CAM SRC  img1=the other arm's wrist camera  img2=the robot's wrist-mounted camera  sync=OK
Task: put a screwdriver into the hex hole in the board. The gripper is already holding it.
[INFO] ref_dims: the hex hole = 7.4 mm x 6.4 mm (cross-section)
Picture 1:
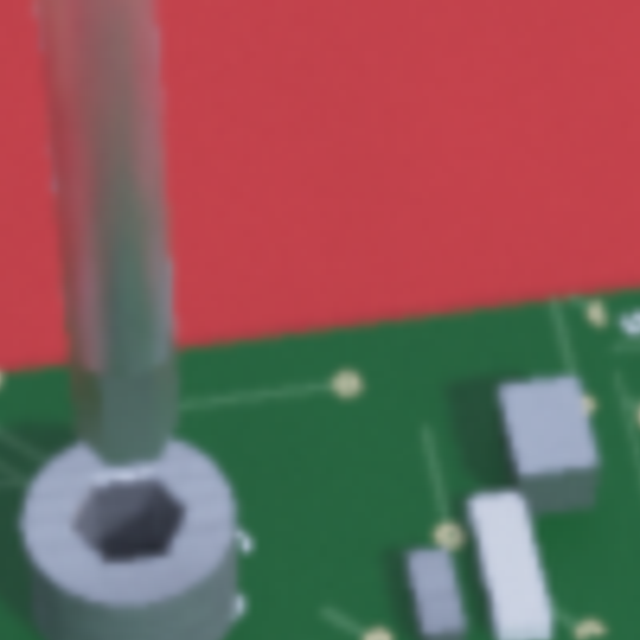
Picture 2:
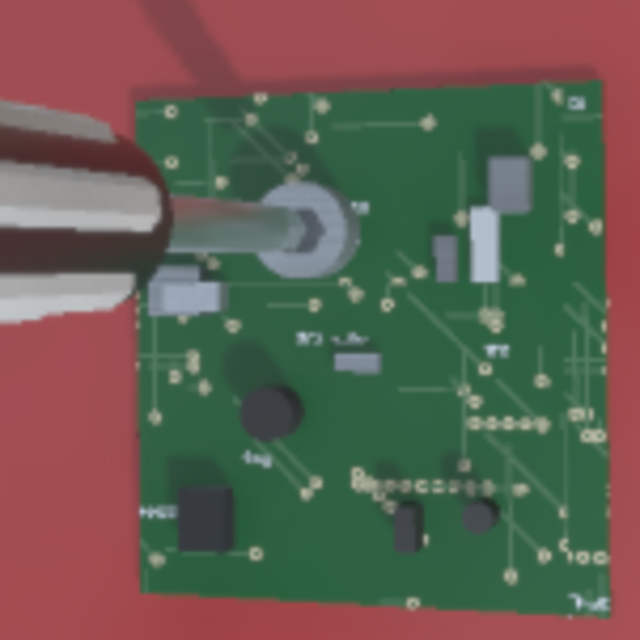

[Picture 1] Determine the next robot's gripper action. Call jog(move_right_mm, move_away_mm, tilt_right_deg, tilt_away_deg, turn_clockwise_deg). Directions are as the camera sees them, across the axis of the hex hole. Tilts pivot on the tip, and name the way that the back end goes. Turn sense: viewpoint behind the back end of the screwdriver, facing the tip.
jog(-0.3, 0.0, 0, 0, 0)

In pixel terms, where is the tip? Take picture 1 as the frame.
[127, 432]

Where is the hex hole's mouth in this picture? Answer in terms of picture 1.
[128, 517]

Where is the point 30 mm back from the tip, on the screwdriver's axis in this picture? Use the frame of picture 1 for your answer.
[104, 115]

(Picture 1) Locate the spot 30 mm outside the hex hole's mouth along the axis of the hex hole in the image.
[105, 218]

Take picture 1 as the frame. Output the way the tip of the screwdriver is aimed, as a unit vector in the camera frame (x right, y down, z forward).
[0.07, 0.60, 0.80]

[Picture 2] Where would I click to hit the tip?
[283, 229]

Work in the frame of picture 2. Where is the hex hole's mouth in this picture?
[298, 230]

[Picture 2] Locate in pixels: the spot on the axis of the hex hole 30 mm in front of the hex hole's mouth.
[238, 227]

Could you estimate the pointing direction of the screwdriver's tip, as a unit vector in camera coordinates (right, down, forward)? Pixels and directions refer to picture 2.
[0.37, 0.01, 0.93]

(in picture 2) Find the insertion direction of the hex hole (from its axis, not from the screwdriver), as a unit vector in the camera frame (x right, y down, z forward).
[0.37, 0.01, 0.93]

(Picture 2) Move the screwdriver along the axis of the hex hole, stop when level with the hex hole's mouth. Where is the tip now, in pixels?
[300, 230]

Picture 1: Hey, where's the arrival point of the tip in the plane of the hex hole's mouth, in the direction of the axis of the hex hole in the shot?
[134, 516]

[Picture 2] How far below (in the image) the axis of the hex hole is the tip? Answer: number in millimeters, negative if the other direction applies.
0

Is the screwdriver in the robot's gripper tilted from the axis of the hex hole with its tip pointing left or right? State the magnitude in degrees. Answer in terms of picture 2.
0°
